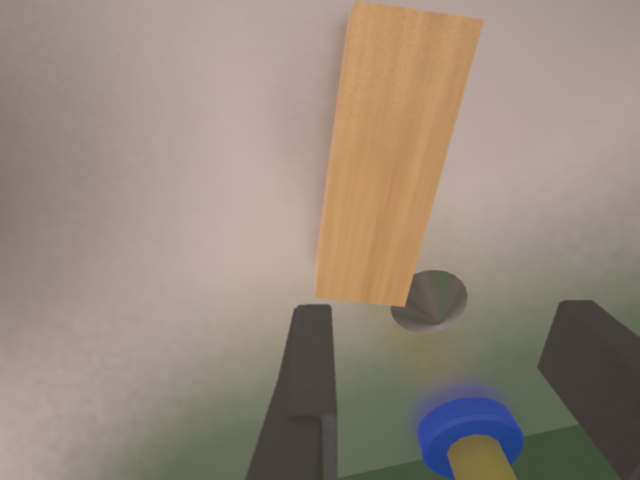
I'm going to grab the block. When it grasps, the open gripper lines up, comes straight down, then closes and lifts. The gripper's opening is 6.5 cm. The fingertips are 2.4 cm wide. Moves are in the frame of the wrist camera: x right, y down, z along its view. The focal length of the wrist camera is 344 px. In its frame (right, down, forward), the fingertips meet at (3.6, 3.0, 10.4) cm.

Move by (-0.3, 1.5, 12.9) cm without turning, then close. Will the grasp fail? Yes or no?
Yes

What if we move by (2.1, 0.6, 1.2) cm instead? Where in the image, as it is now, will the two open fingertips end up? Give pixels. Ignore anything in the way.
(394, 346) and (587, 343)

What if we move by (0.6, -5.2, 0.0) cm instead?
(351, 166) and (566, 163)

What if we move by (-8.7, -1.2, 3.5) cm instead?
(113, 285) and (273, 282)

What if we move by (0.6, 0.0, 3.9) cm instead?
(343, 312) and (499, 309)

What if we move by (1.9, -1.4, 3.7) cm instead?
(376, 279) and (534, 277)

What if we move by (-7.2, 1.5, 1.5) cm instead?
(121, 370) and (309, 368)

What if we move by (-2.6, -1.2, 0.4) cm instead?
(248, 297) and (454, 294)
